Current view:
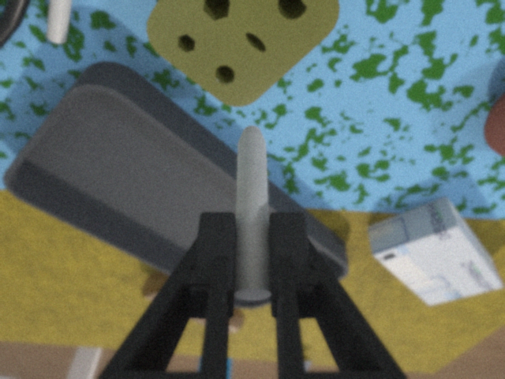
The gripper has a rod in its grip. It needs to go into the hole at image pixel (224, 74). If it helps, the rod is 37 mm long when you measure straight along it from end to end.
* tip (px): (251, 131)
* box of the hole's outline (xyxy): [215, 66, 234, 83]
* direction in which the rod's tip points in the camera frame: [0.00, -0.82, 0.57]
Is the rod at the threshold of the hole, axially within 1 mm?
no
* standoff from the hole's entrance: 41.6 mm
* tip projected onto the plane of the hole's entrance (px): (260, 44)
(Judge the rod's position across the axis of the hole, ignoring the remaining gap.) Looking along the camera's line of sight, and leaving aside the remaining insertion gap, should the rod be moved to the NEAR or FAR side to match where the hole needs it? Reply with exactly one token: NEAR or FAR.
FAR
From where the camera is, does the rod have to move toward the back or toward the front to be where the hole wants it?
back
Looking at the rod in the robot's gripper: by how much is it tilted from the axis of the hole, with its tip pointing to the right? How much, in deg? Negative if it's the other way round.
-4.8
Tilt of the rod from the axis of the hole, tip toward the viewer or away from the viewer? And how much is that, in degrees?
toward, 6.8°
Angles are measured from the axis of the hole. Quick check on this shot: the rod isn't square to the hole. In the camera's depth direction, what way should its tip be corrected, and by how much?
Away from the camera, 6.8°
